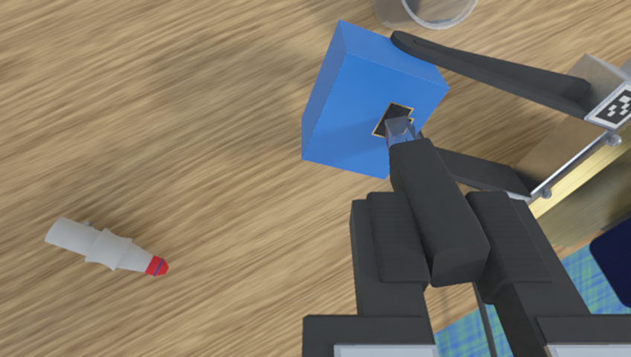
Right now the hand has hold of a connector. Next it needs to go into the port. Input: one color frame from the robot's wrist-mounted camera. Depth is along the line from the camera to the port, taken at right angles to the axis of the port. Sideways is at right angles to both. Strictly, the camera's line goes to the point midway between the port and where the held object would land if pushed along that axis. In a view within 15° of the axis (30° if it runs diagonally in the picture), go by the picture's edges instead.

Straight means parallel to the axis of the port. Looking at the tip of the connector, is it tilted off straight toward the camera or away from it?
Away
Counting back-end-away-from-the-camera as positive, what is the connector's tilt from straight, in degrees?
-1.6 degrees
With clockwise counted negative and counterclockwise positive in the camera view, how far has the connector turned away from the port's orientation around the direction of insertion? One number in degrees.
+30.0°
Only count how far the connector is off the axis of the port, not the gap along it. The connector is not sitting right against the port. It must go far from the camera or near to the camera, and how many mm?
Near to the camera, by 3.0 mm.
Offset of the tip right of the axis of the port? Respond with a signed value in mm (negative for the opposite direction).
0.0
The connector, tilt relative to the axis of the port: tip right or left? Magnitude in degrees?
3.6° left
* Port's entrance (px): (391, 121)
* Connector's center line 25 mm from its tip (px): (419, 184)
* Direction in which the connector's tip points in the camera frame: [-0.07, -0.66, 0.74]
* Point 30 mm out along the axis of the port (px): (415, 188)
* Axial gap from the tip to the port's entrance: 2.1 mm
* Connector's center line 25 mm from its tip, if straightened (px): (414, 187)
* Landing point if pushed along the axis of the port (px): (394, 128)
